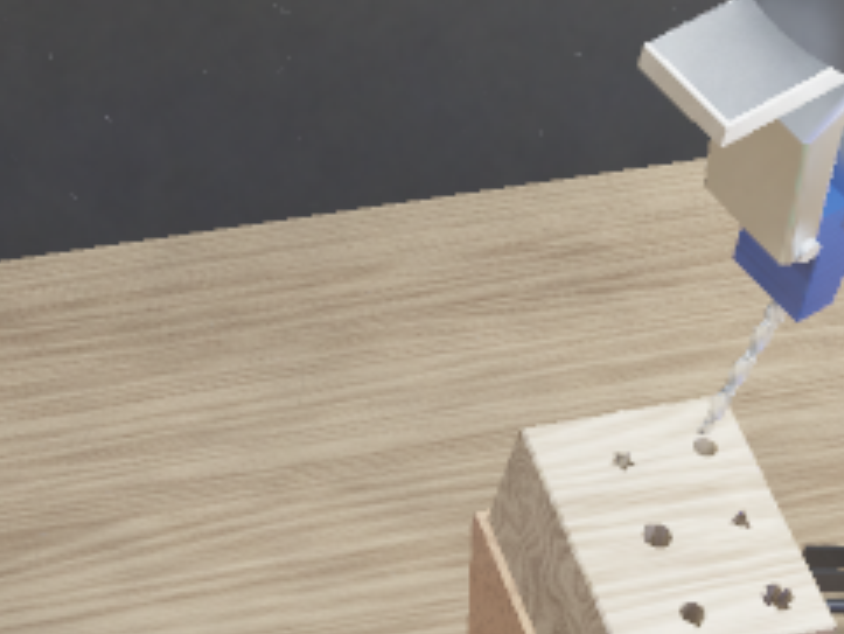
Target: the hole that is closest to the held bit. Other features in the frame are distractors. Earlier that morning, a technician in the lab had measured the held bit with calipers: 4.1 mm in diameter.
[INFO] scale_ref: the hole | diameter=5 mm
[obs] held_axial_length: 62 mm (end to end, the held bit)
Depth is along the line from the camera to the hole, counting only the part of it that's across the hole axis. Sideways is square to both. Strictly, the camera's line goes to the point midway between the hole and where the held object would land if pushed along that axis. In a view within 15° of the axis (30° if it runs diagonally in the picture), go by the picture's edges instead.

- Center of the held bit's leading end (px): (702, 431)
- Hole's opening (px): (705, 446)
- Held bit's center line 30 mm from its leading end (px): (763, 332)
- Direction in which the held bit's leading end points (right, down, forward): [-0.21, 0.63, 0.75]
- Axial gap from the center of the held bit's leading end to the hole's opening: 2.1 mm
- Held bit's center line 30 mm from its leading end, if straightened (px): (744, 341)
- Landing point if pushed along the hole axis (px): (699, 437)

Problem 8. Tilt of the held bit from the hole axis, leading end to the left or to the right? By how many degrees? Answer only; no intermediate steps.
Left, 5 deg

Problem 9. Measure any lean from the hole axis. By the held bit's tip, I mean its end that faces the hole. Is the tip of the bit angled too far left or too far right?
Too far left

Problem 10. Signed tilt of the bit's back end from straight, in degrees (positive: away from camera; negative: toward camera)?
+9°

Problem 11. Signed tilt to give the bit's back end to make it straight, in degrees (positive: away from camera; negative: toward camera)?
-9°

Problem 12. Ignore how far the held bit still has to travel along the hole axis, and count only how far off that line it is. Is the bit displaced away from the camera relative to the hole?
Yes

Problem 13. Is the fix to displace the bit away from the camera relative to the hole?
No
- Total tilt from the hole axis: 11 deg
